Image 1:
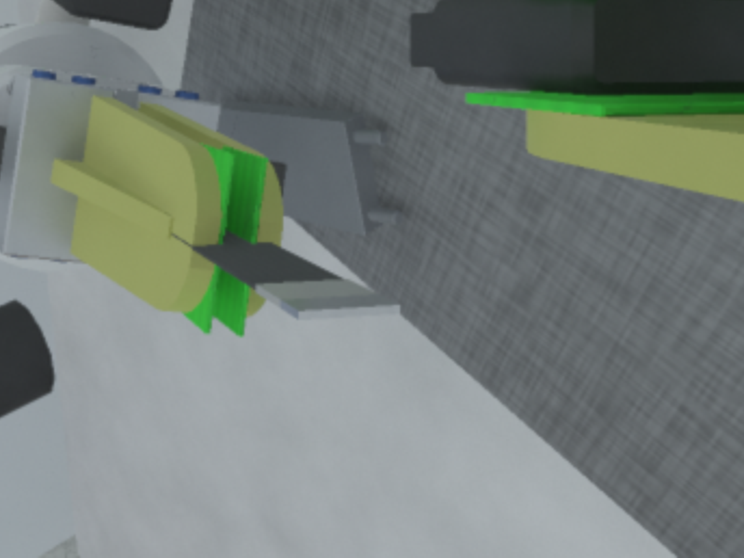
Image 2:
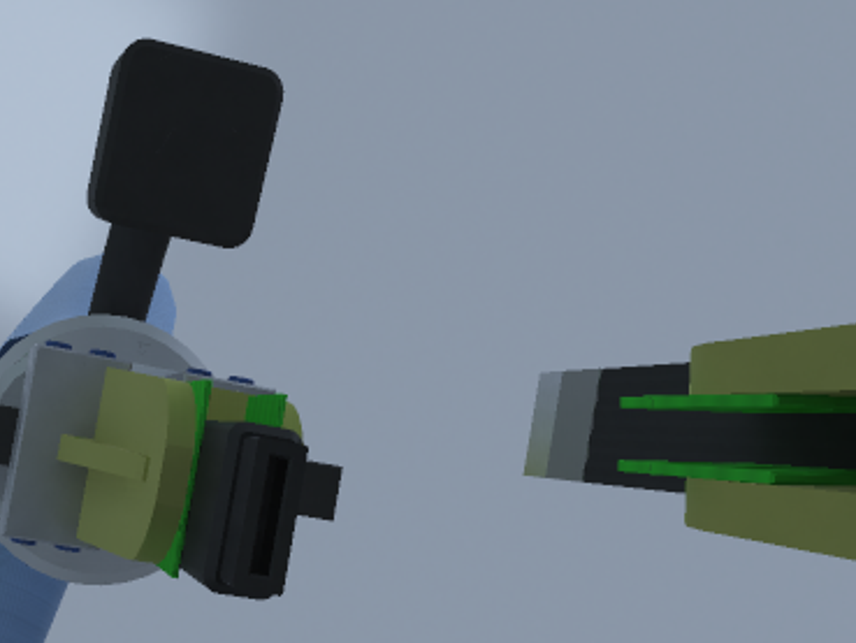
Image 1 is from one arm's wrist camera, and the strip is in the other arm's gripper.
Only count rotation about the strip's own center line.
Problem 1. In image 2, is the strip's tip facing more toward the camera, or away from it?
Away
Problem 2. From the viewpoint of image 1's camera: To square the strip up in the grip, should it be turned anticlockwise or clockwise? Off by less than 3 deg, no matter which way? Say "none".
Clockwise
